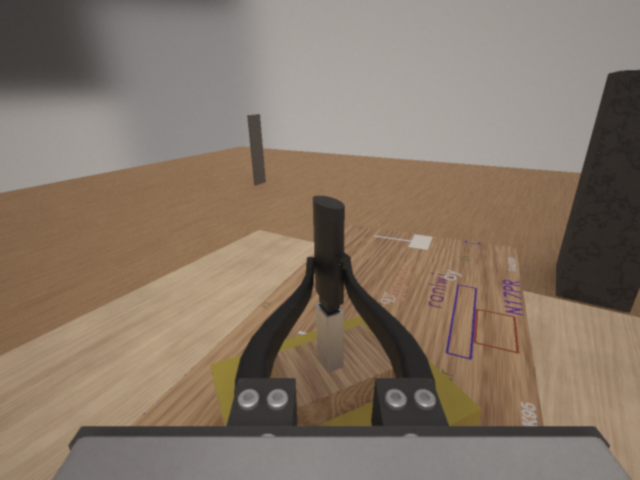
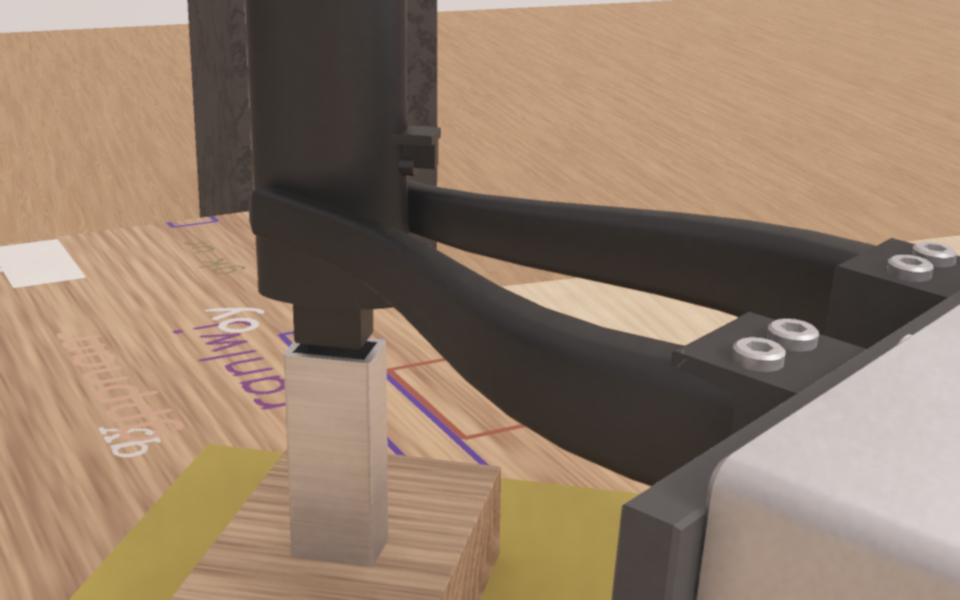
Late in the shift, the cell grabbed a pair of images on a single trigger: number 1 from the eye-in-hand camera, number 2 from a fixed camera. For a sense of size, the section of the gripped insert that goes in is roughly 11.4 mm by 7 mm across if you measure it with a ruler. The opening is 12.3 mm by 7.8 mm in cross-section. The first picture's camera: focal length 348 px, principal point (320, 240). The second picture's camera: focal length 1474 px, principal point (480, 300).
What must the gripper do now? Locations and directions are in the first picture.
It's lined up and straight, so slide it straight in.
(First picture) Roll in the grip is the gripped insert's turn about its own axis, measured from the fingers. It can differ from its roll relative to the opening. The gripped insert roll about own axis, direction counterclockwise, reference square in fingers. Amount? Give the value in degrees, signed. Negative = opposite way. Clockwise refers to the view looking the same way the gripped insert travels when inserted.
+26
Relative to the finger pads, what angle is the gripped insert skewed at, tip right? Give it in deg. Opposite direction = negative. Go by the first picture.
+1
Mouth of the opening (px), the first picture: (329, 308)
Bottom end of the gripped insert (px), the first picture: (329, 305)
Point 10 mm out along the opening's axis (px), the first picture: (329, 292)
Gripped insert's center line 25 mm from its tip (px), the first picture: (328, 264)
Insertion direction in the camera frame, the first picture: [0.02, 0.92, 0.39]
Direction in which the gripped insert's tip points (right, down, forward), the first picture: [0.02, 0.92, 0.39]
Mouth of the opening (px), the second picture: (335, 347)
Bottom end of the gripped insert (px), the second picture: (334, 339)
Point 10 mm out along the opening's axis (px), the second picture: (333, 290)
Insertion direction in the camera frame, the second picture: [-0.01, 0.93, 0.36]
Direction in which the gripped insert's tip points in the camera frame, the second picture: [-0.01, 0.94, 0.35]
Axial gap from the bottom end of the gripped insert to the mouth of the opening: 1.4 mm
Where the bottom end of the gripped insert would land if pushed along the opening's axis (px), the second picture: (334, 346)
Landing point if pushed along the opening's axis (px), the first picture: (329, 307)
